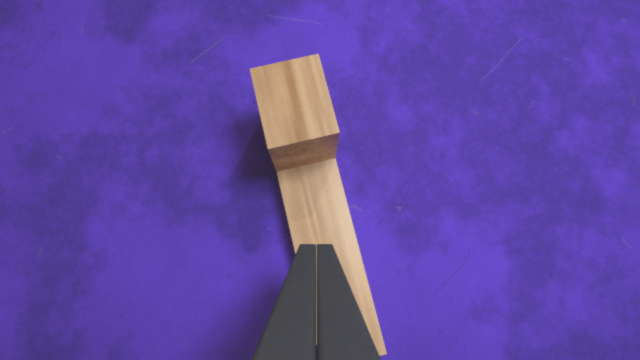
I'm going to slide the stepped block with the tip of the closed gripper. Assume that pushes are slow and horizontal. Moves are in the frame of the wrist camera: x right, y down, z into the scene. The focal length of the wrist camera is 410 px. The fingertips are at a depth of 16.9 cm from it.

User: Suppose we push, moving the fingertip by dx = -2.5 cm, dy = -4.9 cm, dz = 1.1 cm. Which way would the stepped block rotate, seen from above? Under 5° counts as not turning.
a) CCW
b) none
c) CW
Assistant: c

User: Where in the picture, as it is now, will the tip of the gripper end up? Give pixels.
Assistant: [258, 136]

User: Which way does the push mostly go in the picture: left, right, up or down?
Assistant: up
